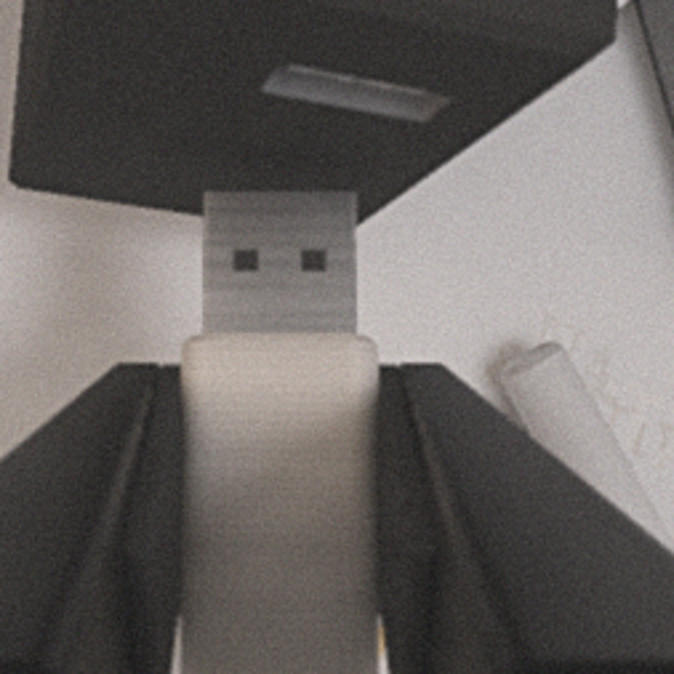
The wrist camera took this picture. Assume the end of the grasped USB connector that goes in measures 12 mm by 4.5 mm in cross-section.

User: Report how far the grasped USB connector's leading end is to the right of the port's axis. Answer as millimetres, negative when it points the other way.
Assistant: -5.1
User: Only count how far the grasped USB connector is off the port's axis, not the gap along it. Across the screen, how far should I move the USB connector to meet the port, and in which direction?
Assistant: 5.1 mm to the right
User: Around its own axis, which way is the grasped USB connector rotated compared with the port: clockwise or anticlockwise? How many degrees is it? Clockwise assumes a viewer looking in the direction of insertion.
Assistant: Anticlockwise, 17 degrees
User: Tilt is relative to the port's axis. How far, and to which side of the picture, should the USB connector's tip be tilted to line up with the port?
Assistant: 4° to the right
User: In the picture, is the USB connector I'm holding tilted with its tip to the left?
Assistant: Yes
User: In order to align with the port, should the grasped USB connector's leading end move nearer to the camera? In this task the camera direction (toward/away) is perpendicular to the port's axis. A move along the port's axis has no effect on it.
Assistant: Yes
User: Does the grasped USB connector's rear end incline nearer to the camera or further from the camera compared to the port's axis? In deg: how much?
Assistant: Nearer, 1 degree
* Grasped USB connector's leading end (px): [279, 197]
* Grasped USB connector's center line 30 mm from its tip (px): [279, 572]
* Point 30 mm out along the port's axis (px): [326, 537]
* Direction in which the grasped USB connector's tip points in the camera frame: [0.00, -1.00, 0.08]
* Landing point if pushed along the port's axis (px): [282, 162]
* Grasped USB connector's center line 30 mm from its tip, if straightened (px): [253, 571]
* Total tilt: 4 degrees
